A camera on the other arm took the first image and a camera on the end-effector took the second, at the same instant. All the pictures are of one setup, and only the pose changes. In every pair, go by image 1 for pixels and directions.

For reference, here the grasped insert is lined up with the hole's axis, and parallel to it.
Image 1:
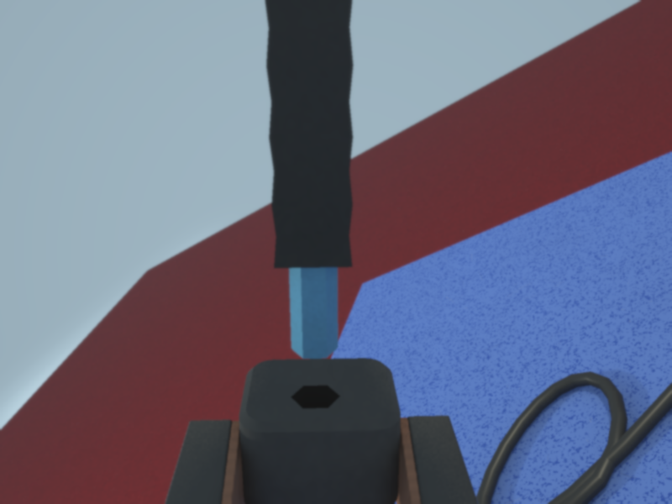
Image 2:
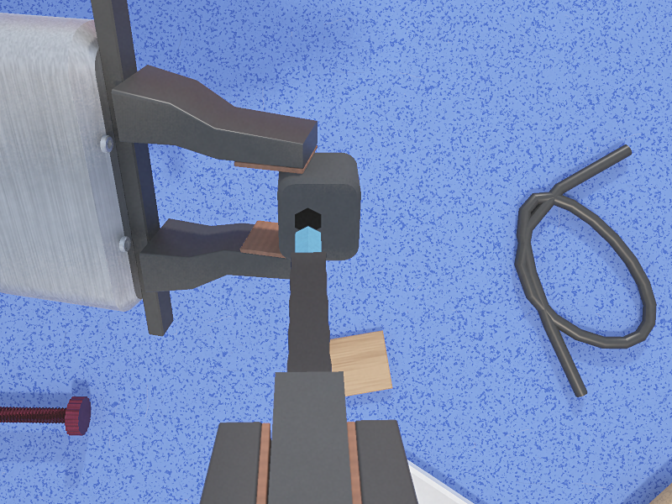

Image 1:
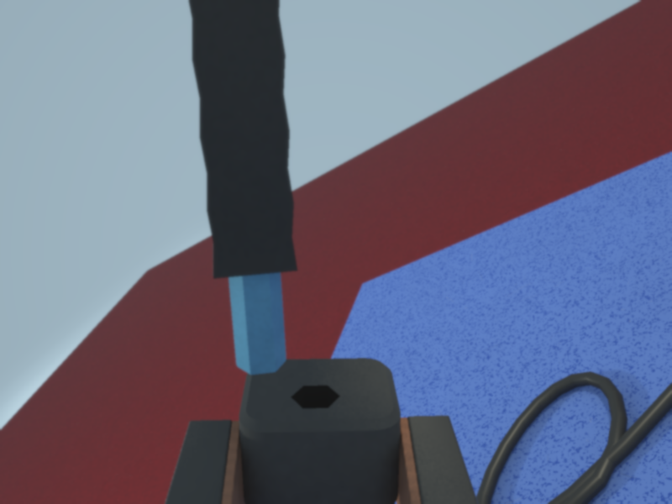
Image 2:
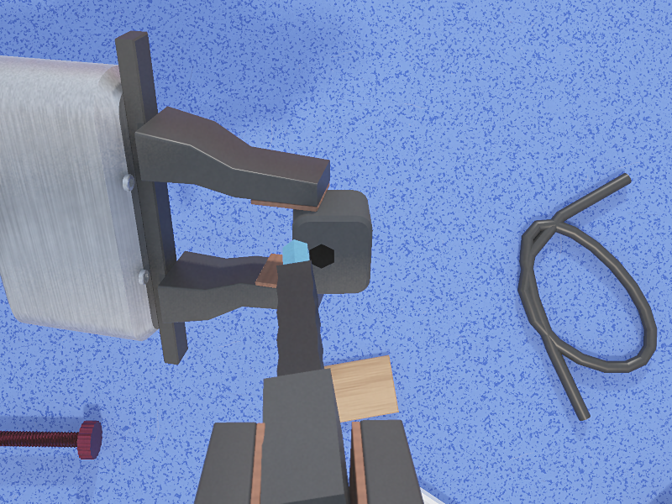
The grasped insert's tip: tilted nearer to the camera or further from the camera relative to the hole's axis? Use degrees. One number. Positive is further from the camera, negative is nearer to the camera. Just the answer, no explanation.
-2
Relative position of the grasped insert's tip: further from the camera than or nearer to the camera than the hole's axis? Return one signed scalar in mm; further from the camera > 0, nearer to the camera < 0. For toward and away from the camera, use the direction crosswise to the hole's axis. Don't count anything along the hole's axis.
-6.8
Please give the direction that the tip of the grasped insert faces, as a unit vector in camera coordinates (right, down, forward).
[0.04, 0.95, 0.30]
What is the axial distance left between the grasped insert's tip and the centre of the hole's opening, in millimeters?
10.5

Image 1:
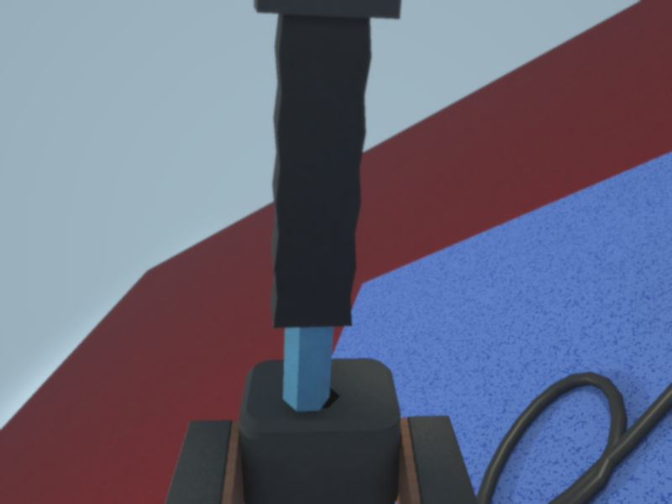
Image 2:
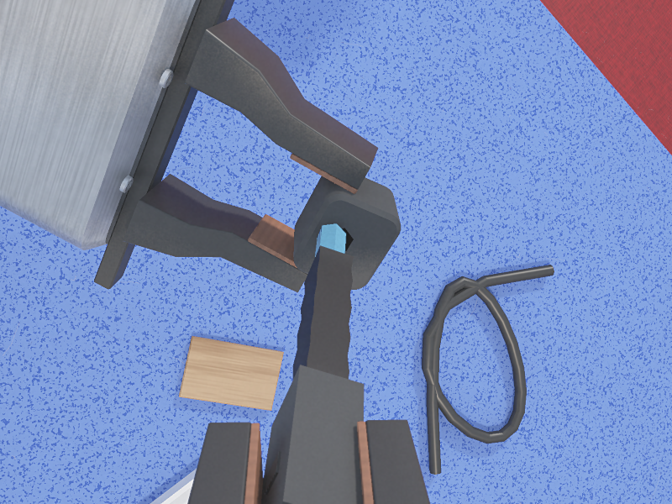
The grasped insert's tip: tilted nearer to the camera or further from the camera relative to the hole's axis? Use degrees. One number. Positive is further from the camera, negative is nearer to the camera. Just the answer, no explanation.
+4
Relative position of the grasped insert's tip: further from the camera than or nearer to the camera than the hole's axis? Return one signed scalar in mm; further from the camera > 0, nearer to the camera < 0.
-2.7
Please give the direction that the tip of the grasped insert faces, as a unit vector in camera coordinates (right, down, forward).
[-0.05, 0.92, 0.39]
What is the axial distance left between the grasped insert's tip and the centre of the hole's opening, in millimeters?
1.2

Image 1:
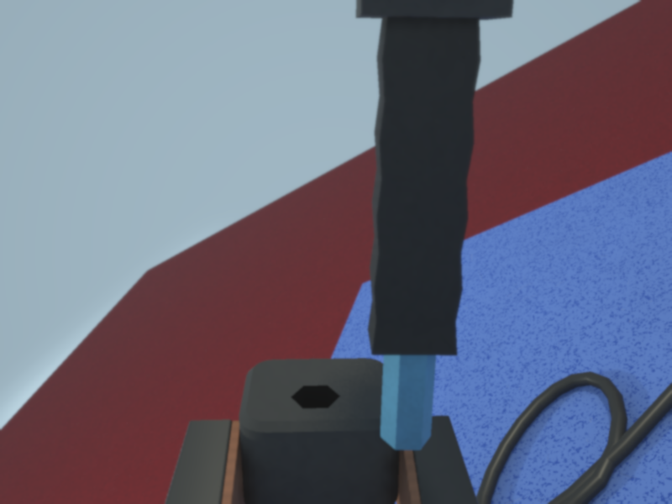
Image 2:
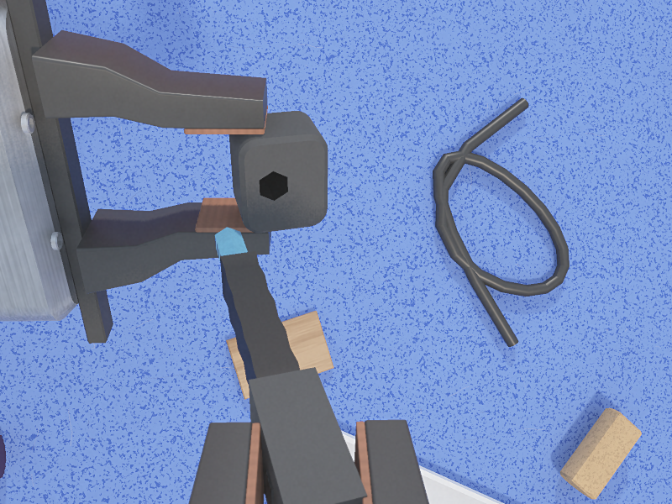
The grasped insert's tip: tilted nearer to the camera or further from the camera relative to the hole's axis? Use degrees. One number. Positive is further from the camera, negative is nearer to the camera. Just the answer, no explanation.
-2
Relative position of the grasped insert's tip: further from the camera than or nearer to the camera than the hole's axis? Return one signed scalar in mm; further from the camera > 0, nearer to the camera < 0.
-12.0
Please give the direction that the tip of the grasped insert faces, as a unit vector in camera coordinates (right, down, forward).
[-0.01, 0.95, 0.31]
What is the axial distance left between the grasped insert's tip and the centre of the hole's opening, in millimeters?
0.3

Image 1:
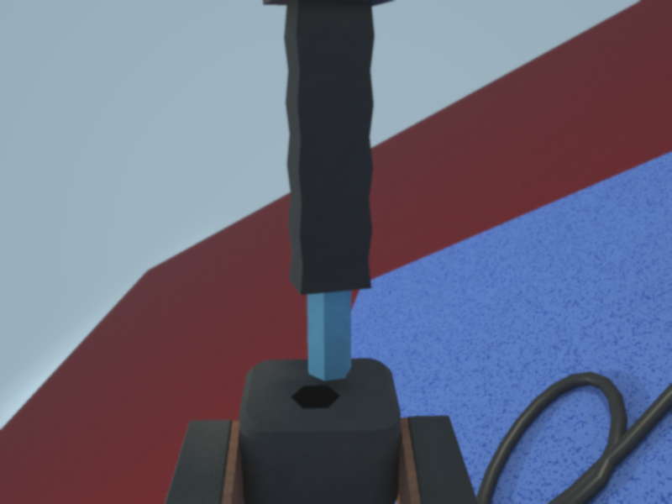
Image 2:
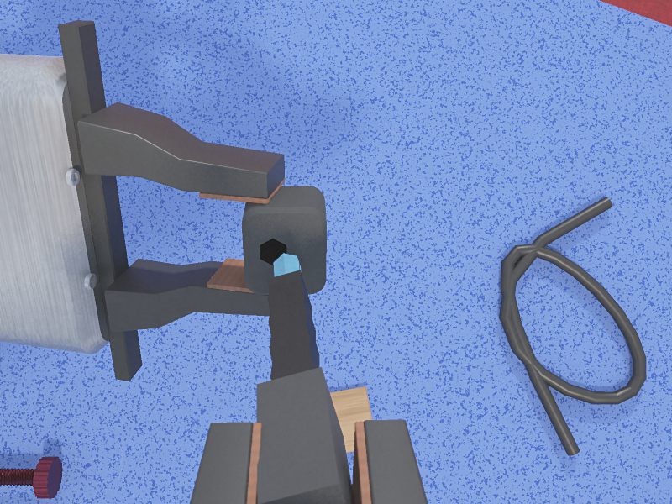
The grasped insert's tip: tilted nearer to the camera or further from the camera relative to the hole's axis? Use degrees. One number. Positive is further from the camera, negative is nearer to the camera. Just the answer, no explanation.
-4
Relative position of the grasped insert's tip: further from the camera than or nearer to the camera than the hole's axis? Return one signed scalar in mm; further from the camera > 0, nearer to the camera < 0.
+3.9
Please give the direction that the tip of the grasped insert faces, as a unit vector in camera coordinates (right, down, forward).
[0.00, 0.96, 0.27]
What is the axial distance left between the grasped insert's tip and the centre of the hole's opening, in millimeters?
2.6

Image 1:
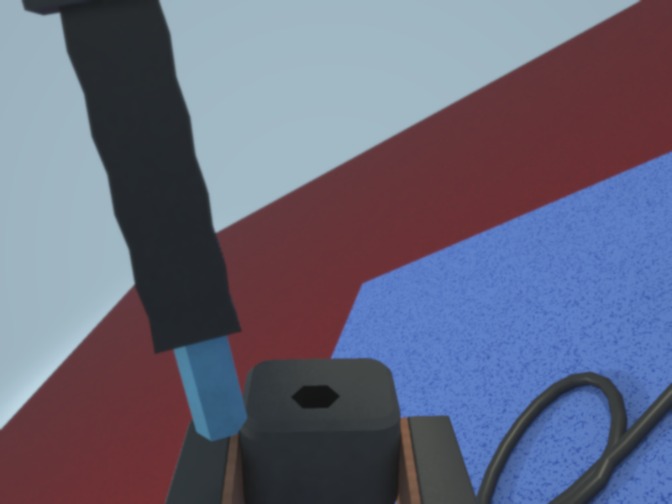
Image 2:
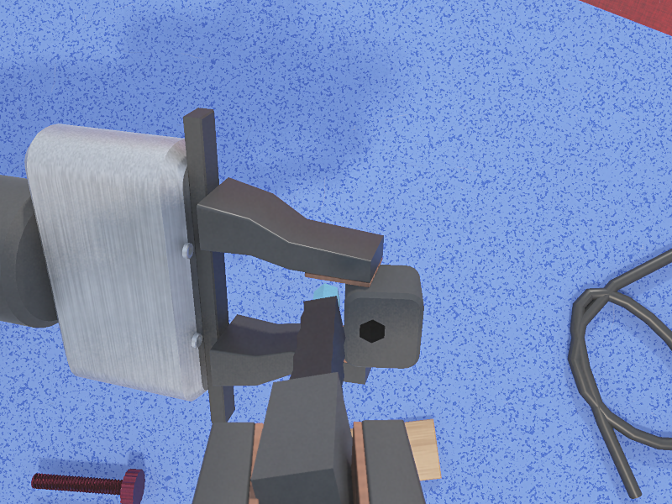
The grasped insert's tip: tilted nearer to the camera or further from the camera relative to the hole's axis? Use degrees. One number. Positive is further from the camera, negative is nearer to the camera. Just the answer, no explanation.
-1
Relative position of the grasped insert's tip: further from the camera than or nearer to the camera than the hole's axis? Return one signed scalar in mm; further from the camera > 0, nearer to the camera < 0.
-12.2
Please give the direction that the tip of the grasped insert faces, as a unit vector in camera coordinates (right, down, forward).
[0.17, 0.93, 0.32]
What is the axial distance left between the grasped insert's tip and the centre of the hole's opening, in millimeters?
3.3
